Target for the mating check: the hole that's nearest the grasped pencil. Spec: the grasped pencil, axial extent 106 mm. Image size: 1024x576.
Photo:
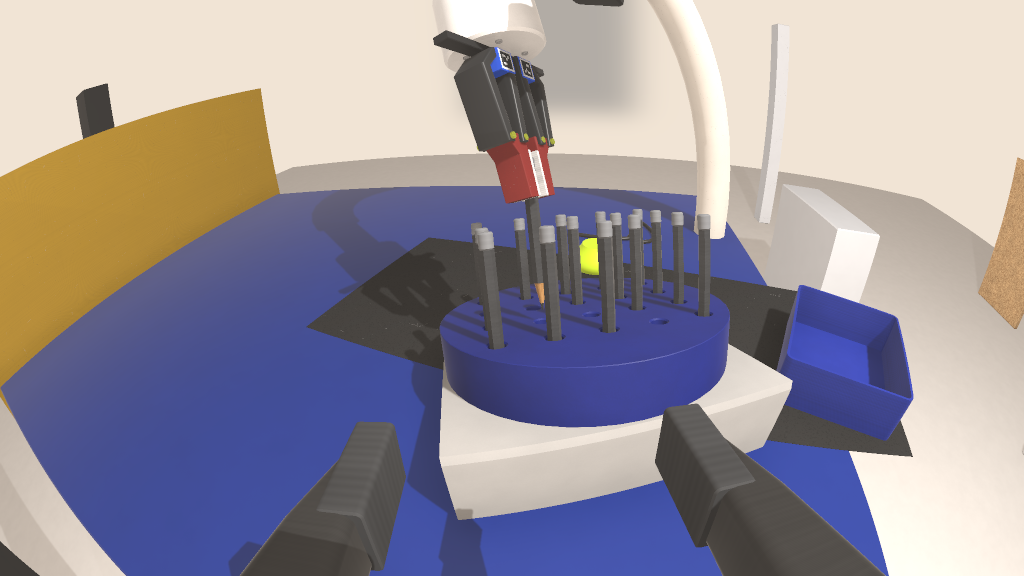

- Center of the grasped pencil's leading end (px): (542, 309)
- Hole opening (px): (542, 320)
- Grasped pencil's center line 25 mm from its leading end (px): (539, 274)
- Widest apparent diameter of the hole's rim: 17 px
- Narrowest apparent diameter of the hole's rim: 5 px
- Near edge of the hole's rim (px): (542, 323)
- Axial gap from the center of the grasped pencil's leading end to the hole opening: 9.8 mm
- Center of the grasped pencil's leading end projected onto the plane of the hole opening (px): (543, 322)
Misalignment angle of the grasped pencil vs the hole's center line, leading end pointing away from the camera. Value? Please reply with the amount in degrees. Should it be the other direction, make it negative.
0
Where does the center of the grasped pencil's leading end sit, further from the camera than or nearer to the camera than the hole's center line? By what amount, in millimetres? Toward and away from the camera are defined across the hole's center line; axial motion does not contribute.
Unclear from this view: probably between 8.0 mm nearer and 3.0 mm further. I'd look again from closer, or from another side.
